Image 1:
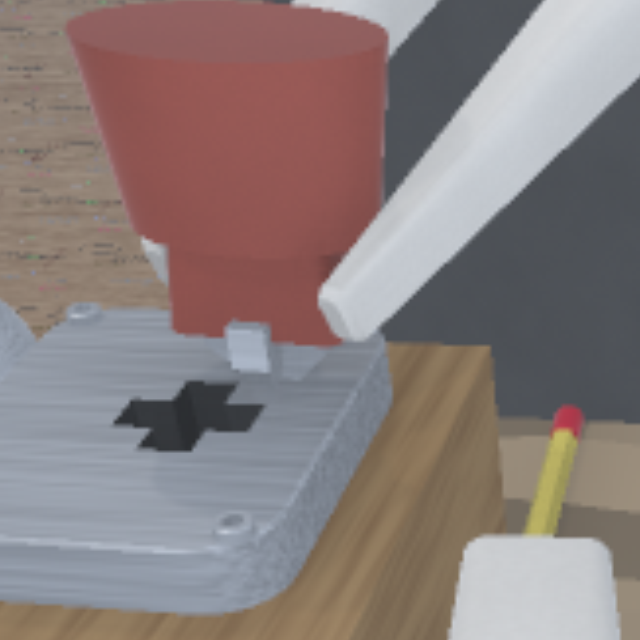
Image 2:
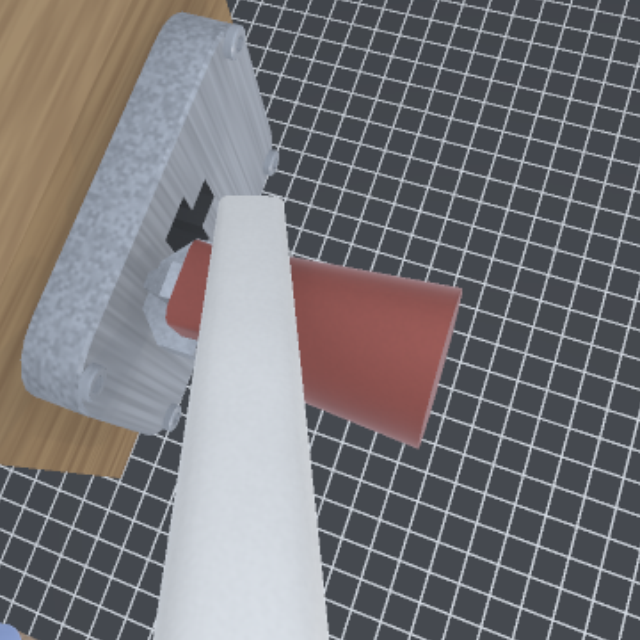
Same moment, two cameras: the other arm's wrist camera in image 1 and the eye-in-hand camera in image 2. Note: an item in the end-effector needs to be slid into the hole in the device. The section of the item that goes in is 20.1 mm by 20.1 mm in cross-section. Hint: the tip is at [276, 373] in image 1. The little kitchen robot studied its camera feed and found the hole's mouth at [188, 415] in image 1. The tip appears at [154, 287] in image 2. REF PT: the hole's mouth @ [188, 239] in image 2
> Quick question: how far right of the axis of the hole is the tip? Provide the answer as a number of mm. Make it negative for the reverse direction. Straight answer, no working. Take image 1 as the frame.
15

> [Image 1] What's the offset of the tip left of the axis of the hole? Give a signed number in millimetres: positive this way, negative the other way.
-15

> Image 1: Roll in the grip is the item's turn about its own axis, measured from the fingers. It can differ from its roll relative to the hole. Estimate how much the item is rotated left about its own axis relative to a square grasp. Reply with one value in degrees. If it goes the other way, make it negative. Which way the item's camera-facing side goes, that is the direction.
-24.5

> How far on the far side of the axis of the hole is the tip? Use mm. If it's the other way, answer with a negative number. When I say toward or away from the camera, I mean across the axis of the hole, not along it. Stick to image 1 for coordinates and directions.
8

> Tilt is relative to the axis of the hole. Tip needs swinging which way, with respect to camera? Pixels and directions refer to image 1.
Toward the camera.

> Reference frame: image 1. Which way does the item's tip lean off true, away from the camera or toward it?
Away

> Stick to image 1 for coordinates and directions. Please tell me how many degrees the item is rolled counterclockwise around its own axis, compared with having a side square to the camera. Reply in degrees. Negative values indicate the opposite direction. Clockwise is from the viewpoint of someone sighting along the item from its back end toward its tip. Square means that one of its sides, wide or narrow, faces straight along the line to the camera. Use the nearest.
-22.3

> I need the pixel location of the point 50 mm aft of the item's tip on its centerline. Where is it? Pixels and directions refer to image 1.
[228, 47]

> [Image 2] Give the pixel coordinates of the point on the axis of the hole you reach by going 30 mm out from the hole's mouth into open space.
[332, 284]

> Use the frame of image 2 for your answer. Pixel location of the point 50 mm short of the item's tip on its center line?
[426, 367]

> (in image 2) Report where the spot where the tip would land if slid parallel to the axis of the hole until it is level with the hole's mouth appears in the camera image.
[148, 285]

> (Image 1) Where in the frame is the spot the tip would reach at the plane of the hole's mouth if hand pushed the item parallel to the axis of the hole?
[277, 380]

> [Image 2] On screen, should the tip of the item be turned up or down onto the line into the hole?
up

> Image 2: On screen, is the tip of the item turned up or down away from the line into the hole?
down
